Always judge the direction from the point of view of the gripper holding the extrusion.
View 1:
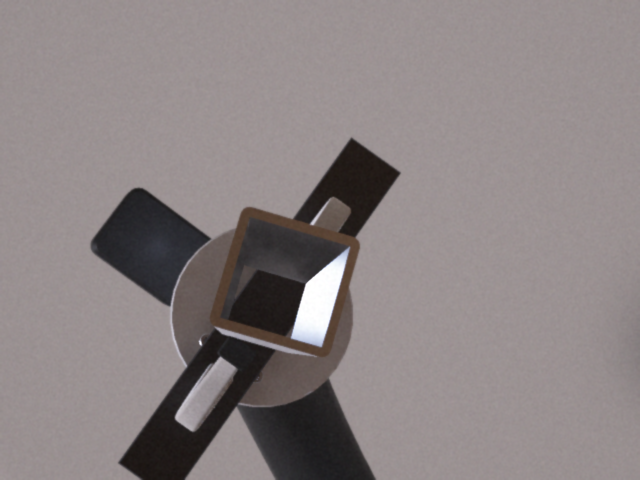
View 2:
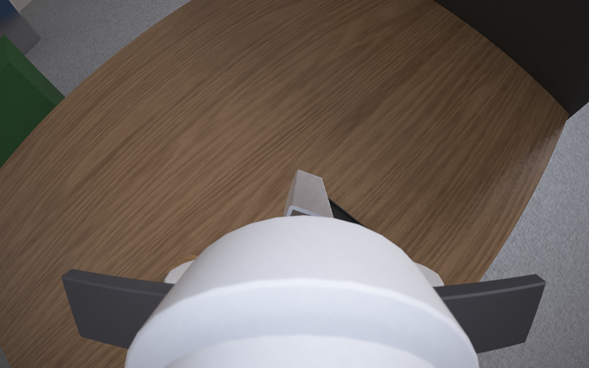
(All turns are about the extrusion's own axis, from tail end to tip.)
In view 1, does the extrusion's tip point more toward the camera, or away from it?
Toward

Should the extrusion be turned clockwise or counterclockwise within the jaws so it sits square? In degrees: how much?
Counterclockwise, 19°
